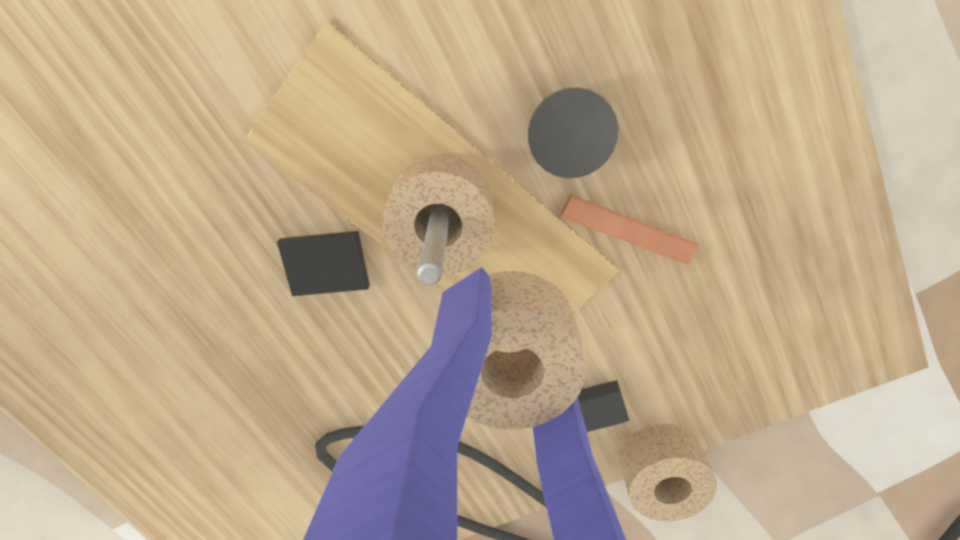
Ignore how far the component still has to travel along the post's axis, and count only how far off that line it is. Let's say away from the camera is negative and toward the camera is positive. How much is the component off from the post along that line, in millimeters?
-14.5 mm
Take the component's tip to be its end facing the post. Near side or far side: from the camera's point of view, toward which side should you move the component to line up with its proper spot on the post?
Near side
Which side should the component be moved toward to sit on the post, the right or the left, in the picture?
left
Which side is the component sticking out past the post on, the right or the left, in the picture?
right
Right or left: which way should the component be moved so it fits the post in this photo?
left
